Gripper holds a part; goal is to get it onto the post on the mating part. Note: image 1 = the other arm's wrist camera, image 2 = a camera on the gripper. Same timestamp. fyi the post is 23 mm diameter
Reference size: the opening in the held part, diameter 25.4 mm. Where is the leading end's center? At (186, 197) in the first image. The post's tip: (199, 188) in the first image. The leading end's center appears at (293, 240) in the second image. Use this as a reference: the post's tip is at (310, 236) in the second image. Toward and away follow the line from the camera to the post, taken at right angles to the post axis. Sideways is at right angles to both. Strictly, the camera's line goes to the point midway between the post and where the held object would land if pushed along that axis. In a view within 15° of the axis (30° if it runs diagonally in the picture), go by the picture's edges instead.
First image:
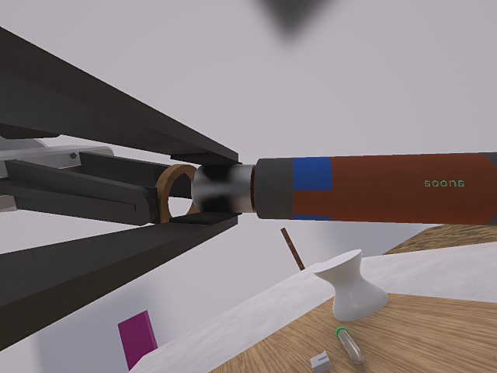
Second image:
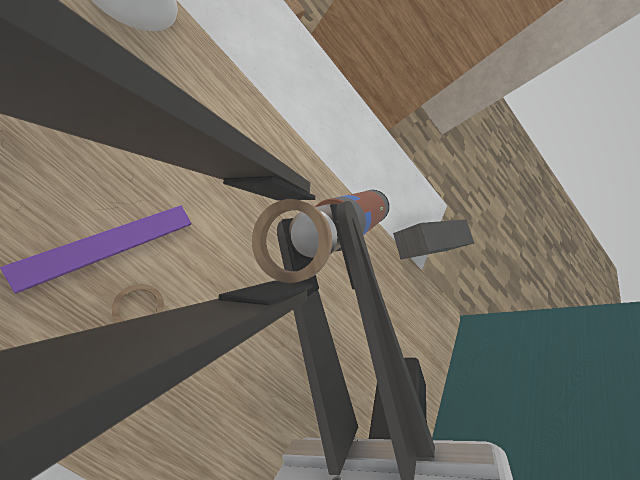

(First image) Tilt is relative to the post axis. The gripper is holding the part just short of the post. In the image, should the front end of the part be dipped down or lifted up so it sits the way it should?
up

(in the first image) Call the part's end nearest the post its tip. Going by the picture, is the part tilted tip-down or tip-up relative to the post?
tip-down

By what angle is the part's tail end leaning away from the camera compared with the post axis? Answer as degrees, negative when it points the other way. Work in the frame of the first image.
11

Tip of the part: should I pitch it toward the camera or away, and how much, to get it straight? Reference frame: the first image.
Away, 11°
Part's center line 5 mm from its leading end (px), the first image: (178, 196)
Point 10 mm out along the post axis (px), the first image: (181, 188)
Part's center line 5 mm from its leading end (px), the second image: (288, 240)
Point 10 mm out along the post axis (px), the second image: (300, 240)
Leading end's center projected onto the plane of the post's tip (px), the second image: (301, 237)
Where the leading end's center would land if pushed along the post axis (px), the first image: (199, 197)
